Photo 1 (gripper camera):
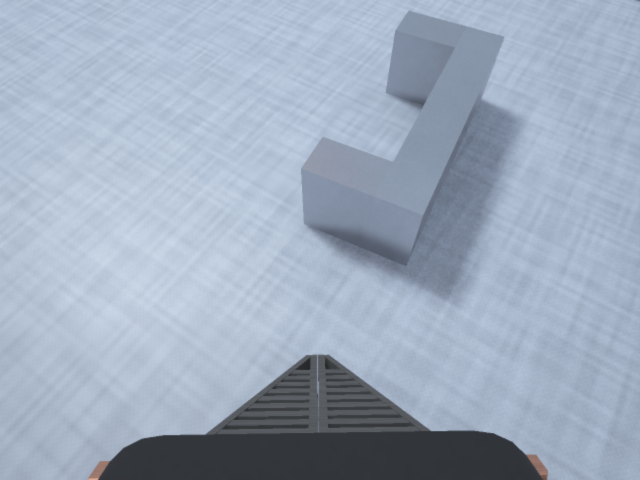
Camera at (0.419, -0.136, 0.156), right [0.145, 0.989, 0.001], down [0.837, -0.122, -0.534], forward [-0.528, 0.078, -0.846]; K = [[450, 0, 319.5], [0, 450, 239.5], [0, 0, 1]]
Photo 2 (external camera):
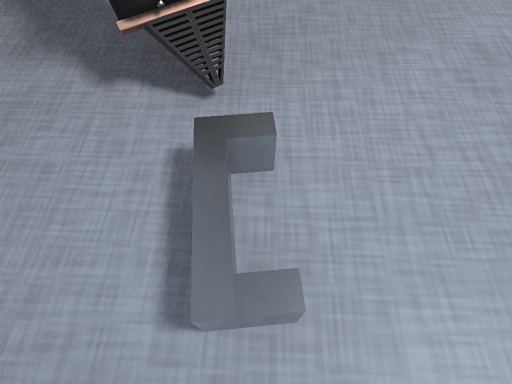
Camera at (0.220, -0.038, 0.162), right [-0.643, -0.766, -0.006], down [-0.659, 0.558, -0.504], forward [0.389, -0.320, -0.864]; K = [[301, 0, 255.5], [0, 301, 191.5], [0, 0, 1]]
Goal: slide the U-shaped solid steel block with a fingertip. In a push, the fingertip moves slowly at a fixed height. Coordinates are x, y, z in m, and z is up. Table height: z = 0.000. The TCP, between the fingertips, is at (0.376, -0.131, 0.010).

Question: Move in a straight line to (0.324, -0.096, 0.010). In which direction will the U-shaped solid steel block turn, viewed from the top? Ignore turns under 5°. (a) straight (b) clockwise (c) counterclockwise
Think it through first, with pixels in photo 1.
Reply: The push goes from (317, 365) to (385, 223).
In photo 1, it goes mostly up.
The center of mass is at (421, 132). Projected to the push's height, it's at (418, 143).
The push's line passes through the center of mass.
Pushing up, through the center of mass, slides it with almost no turn.
Answer: a

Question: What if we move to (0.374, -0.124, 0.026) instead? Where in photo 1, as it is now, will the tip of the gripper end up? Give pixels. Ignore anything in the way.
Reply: (337, 342)

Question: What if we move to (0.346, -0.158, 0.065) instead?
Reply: (194, 200)

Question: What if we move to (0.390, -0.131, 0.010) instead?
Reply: (324, 412)

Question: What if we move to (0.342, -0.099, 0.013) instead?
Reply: (390, 259)
